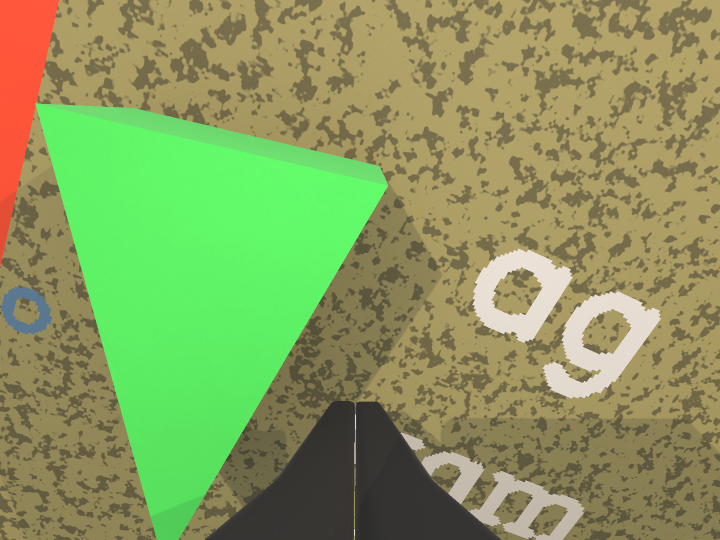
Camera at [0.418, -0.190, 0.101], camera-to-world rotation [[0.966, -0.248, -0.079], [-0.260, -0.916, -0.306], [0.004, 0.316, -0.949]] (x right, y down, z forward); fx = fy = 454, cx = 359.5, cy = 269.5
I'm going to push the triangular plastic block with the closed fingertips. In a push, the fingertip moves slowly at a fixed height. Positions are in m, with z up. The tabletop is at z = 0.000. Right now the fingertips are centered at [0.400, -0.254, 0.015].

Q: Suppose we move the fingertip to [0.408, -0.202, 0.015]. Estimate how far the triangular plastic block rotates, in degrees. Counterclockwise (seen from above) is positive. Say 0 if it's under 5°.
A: 23
